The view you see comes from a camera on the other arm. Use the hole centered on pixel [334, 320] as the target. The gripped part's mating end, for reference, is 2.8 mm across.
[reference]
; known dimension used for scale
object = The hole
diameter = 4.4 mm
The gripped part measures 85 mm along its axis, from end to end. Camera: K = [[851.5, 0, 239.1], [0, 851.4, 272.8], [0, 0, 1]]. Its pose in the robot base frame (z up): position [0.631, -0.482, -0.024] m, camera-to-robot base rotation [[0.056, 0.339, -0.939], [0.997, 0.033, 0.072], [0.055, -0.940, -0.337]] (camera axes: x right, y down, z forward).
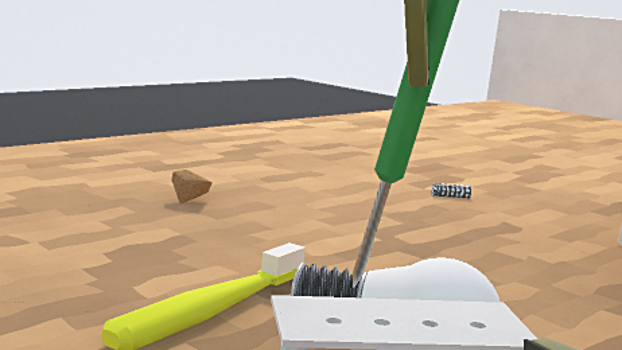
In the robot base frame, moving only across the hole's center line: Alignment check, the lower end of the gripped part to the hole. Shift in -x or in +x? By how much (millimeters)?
0.9 mm +x
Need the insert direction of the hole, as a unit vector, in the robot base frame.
[0.00, 0.00, -1.00]
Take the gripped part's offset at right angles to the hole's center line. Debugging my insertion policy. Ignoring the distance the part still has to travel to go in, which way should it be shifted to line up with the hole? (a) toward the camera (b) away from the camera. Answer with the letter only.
a
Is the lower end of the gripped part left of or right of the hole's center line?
Right
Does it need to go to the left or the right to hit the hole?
left
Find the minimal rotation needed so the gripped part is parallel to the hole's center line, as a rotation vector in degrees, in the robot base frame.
[11, 0, 0]
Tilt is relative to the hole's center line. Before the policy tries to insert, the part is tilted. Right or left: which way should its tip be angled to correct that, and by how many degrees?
Right, 10 degrees
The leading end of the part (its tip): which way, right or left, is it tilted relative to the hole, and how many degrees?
Left, 10°
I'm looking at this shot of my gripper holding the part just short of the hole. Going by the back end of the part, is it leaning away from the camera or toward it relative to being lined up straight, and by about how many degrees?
Away from the camera, 2°
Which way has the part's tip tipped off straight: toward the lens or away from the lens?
Toward the lens, by 2°.
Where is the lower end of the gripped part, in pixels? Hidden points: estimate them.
(353, 287)
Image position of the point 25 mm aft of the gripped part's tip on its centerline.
(381, 198)
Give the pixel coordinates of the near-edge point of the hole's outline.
(333, 323)
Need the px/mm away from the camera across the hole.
1.4
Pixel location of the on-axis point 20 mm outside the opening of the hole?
(341, 250)
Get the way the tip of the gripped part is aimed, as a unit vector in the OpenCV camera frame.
[-0.24, 0.92, 0.32]
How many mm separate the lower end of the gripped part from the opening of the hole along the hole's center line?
9.4 mm
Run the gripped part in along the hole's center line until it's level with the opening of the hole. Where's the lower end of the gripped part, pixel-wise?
(350, 320)
